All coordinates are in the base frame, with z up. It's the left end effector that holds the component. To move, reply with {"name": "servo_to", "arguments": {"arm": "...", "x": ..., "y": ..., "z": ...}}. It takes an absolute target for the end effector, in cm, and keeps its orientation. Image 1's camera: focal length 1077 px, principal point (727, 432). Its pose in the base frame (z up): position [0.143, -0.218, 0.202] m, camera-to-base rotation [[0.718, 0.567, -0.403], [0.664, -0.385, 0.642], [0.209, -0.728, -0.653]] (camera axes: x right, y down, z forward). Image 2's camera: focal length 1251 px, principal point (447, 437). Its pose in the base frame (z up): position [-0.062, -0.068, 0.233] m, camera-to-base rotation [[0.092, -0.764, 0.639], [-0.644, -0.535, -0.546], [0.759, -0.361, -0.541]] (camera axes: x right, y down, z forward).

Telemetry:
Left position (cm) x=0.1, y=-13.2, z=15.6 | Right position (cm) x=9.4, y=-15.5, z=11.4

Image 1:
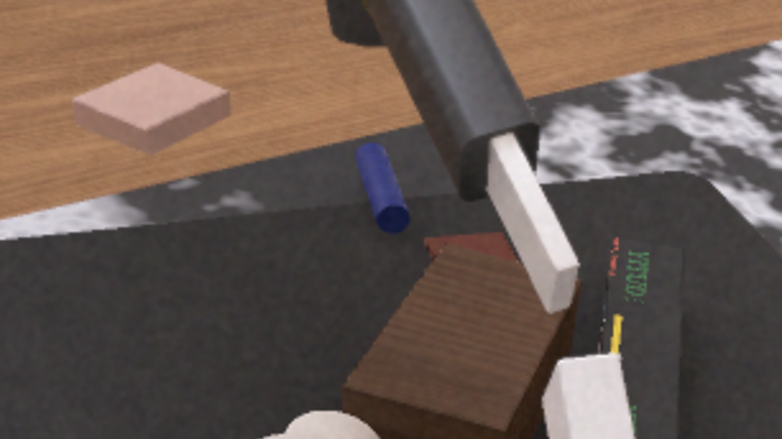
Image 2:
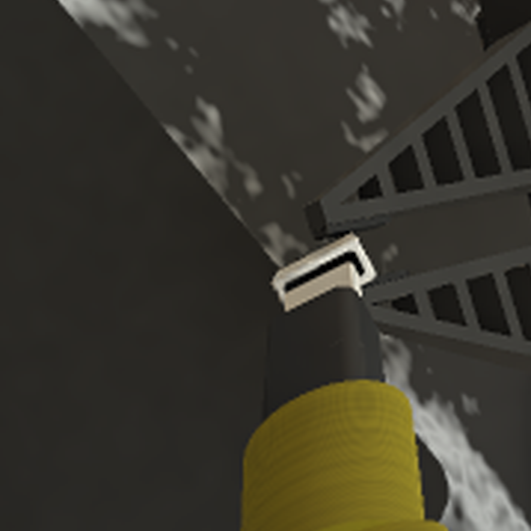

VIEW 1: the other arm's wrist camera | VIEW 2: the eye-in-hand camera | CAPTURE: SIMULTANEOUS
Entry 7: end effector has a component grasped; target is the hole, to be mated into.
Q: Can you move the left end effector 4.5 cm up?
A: {"name": "servo_to", "arguments": {"arm": "left", "x": 0.1, "y": -13.2, "z": 20.1}}

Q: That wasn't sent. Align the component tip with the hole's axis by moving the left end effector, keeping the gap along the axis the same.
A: {"name": "servo_to", "arguments": {"arm": "left", "x": 0.1, "y": -13.2, "z": 15.6}}
